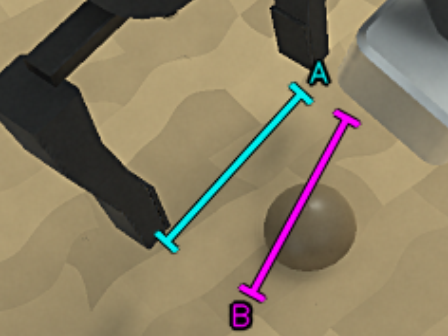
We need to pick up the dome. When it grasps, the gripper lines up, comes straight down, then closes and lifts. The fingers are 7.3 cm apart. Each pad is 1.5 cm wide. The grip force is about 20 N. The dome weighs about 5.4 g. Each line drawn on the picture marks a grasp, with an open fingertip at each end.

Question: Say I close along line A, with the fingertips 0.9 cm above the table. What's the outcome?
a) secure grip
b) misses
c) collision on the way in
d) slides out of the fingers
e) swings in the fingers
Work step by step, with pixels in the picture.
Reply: Open fingertips: (166, 241) and (301, 93)
Way in: clear.
Between the pads: nothing. They close 1.3 cm to the side of it.
Answer: b
